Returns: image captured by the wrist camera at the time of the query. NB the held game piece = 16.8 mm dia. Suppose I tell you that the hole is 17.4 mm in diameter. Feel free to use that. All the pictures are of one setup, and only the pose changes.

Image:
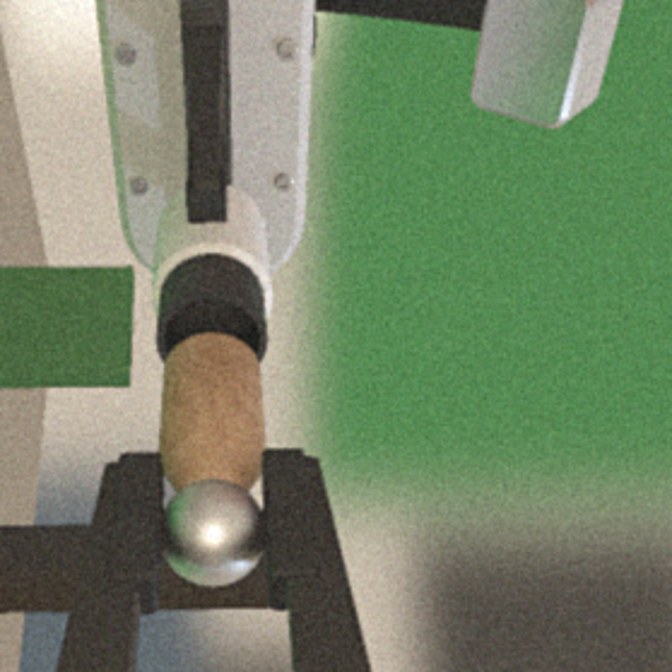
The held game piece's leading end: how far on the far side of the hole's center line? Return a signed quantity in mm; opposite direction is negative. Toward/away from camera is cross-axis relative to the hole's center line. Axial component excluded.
0.0
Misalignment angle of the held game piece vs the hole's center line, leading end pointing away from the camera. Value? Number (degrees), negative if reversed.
0
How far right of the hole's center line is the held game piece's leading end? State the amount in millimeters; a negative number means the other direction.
0.0

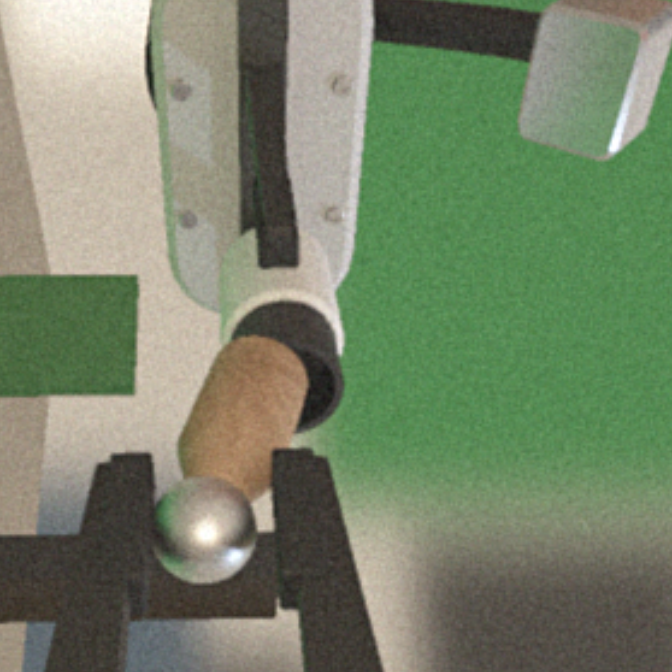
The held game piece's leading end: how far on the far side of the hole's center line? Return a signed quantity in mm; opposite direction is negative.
-5.8
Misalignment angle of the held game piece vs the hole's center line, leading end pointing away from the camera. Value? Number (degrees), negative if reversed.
2
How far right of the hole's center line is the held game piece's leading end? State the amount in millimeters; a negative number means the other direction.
-4.7
